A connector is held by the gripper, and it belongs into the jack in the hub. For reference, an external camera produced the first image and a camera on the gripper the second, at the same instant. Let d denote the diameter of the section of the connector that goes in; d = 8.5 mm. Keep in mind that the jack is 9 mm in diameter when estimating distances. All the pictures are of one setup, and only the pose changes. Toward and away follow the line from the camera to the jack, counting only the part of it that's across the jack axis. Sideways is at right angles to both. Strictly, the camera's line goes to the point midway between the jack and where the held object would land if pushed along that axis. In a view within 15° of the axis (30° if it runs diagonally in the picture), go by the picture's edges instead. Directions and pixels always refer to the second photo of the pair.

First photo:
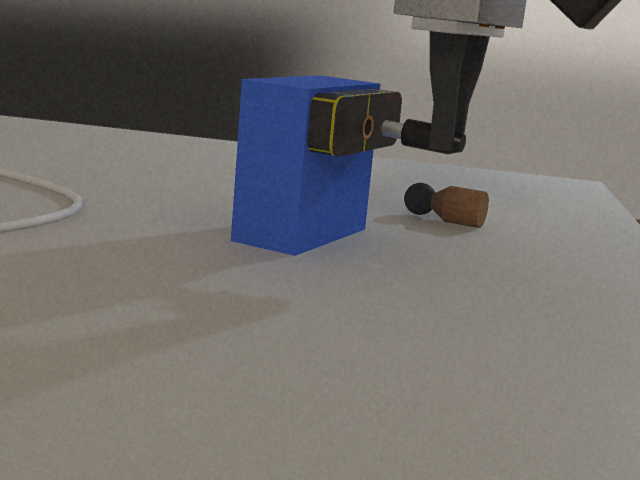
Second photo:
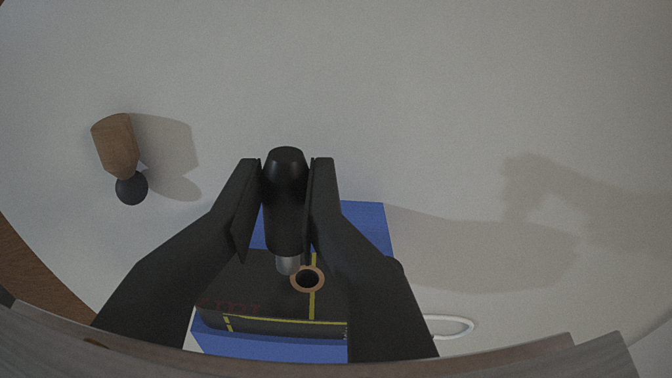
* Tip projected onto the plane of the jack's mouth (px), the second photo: [288, 277]
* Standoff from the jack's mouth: 5.4 mm

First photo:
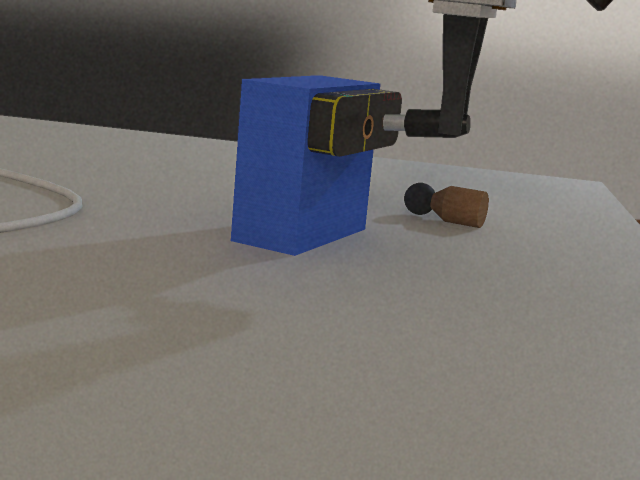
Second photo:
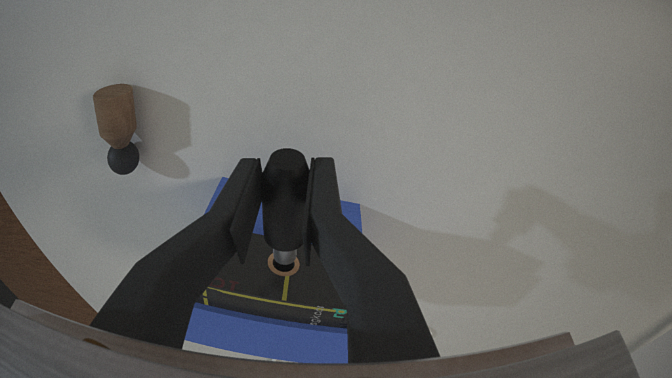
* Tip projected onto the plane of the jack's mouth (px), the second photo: [282, 270]
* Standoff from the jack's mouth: 8.5 mm

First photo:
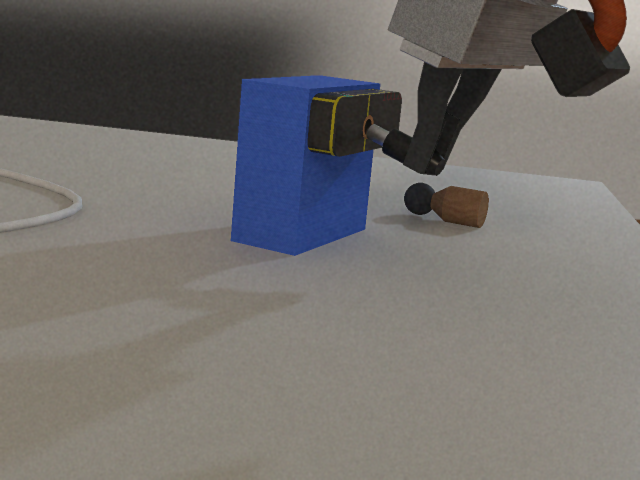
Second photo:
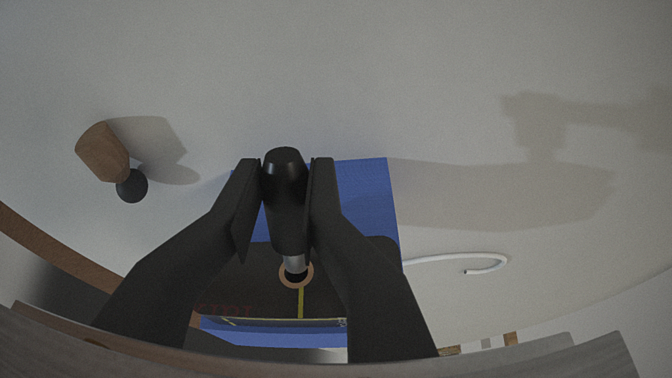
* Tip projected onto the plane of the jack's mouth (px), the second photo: [297, 267]
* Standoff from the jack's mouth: 1.2 mm

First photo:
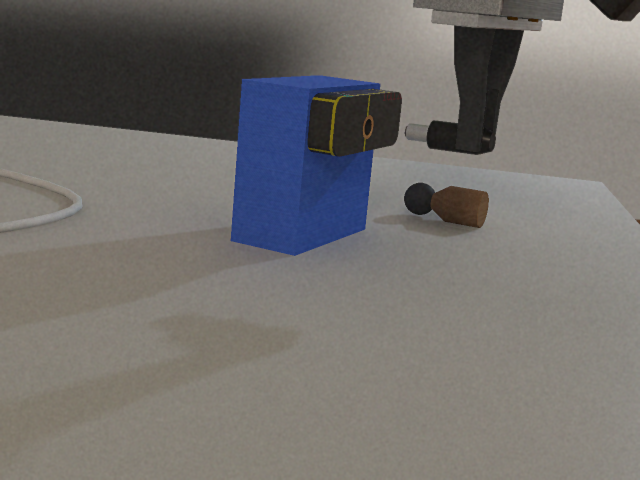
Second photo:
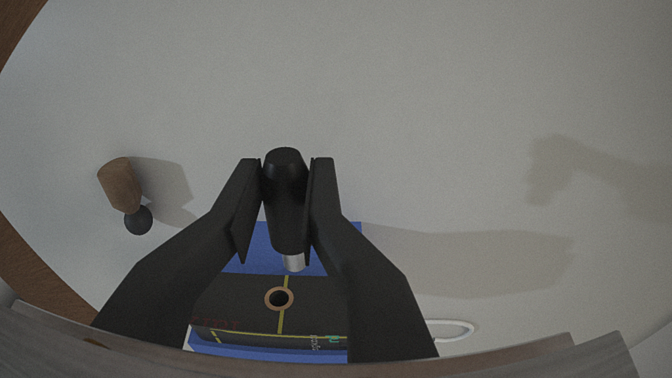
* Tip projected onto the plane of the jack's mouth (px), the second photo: [301, 303]
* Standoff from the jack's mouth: 26.9 mm

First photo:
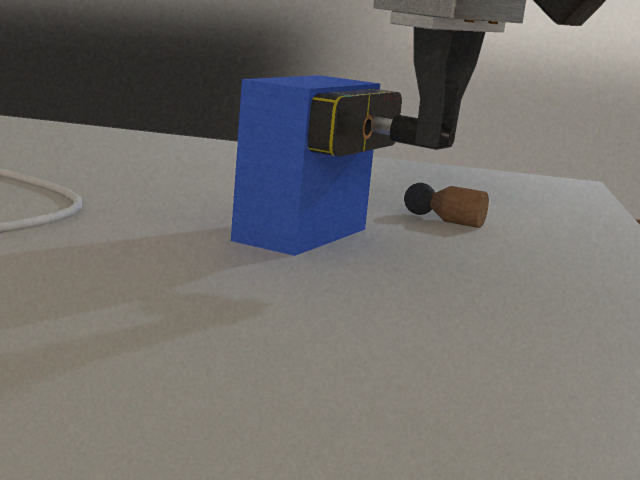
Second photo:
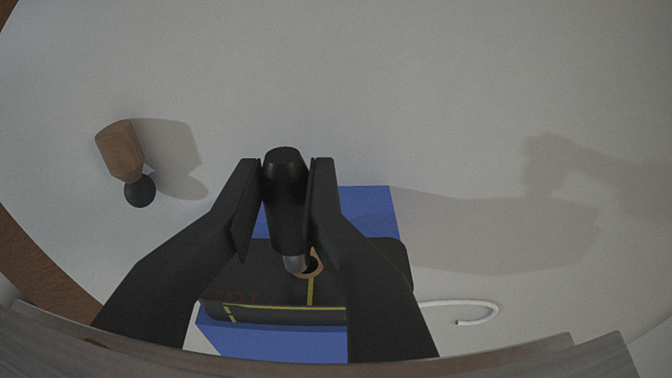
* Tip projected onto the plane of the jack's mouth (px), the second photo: [296, 267]
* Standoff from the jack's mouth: 0.8 mm

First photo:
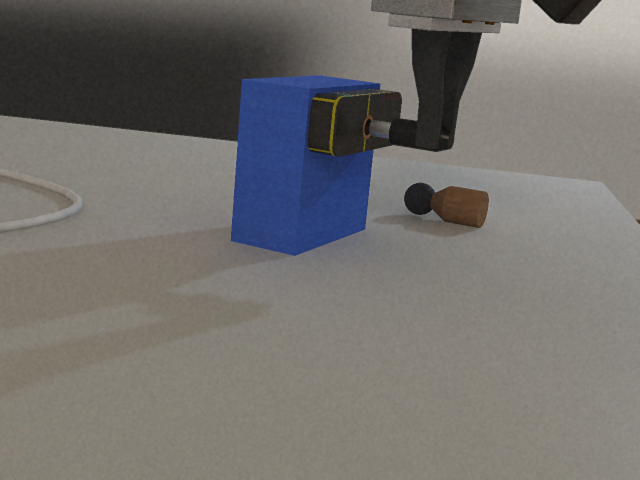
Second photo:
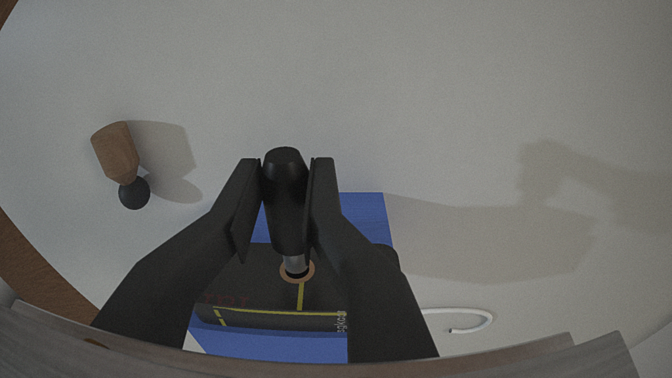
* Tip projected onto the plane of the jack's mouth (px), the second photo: [297, 269]
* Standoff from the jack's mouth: 1.5 mm
